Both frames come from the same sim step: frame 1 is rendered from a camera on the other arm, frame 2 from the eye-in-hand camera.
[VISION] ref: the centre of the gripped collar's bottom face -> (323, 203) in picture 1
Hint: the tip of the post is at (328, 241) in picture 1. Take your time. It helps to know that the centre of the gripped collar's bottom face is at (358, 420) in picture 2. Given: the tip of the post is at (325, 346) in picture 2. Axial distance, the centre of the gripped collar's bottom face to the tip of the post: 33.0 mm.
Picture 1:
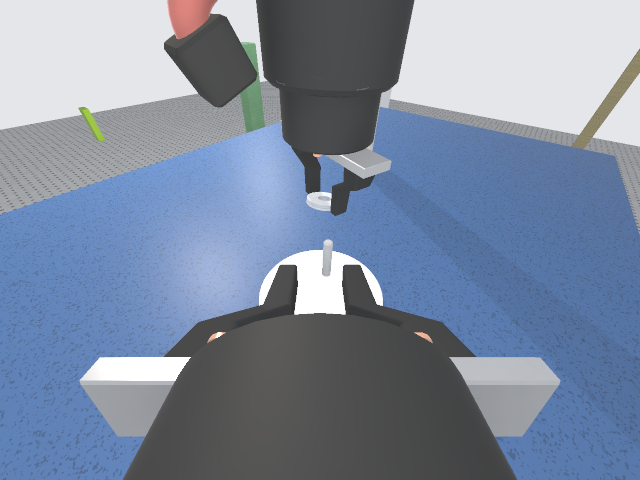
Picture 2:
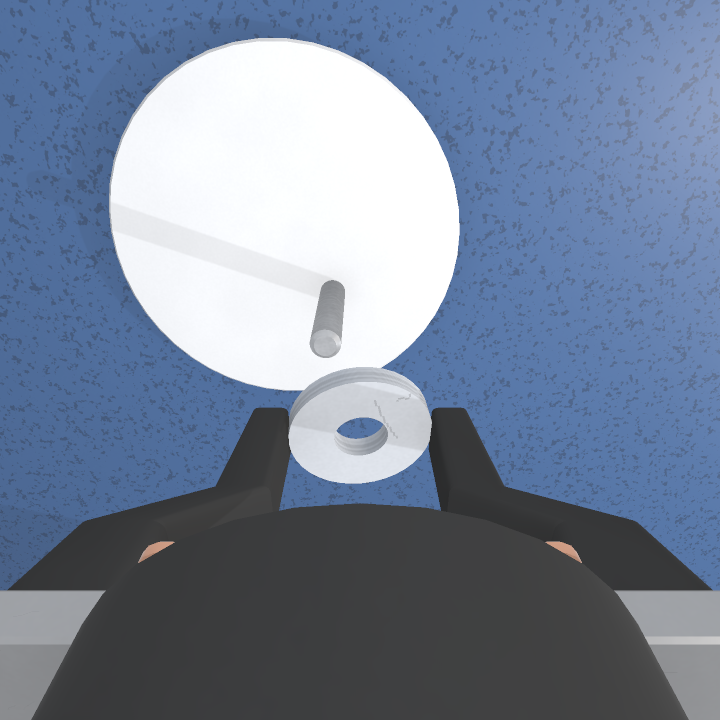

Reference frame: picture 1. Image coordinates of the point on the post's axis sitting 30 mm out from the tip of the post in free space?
(330, 212)
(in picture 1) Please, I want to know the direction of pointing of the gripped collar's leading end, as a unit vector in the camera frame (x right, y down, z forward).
[-0.11, 0.85, 0.52]
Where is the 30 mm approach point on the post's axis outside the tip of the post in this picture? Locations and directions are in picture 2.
(315, 411)
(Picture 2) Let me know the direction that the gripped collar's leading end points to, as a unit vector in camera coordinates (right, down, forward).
[-0.10, -0.60, 0.79]
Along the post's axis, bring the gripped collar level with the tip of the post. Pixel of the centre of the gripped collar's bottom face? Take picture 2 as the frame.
(359, 346)
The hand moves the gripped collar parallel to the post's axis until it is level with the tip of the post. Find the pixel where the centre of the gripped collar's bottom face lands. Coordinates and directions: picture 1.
(322, 236)
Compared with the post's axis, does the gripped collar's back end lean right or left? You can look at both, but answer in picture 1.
right
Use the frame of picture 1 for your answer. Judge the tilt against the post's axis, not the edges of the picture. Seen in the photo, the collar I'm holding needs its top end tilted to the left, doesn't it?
Yes
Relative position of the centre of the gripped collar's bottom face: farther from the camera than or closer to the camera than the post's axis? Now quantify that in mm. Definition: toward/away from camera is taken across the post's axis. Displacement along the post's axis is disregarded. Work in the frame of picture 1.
7 mm farther
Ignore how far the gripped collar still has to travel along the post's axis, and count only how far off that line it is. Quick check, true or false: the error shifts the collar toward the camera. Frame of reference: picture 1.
False
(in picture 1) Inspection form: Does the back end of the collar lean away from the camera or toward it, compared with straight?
The back end leans 11° away from the camera.
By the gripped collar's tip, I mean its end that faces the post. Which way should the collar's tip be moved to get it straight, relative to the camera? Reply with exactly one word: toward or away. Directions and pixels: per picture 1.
away
